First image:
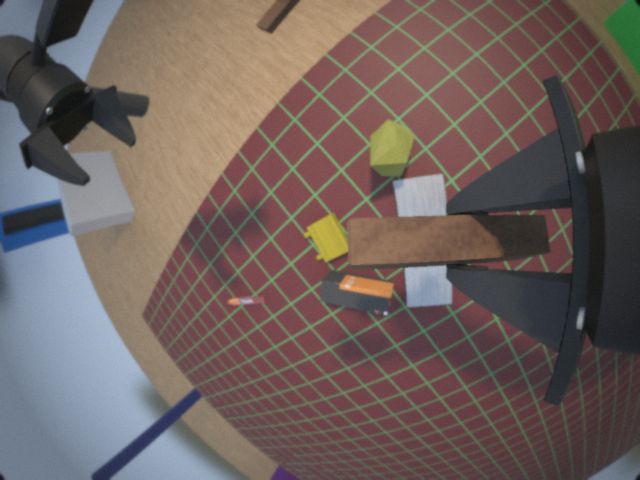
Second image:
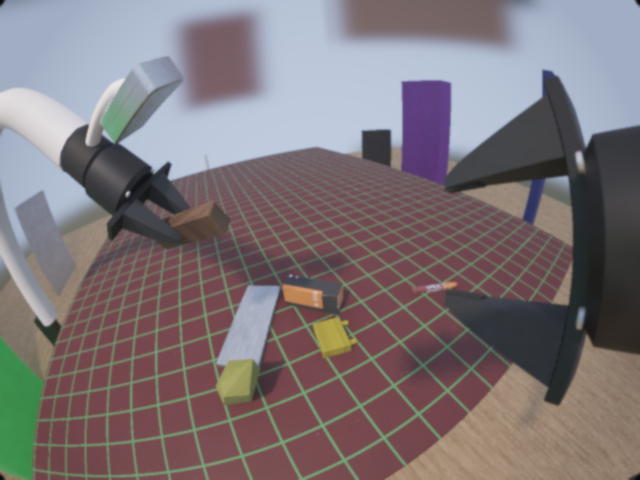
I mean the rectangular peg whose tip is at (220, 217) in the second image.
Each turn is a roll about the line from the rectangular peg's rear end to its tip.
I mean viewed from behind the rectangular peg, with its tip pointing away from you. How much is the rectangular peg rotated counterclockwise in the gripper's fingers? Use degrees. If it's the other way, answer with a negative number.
-10

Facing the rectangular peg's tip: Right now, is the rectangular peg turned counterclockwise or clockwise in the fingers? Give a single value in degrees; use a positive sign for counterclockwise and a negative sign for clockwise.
10

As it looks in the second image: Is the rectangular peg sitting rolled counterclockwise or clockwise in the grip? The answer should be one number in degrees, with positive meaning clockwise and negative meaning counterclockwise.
-10
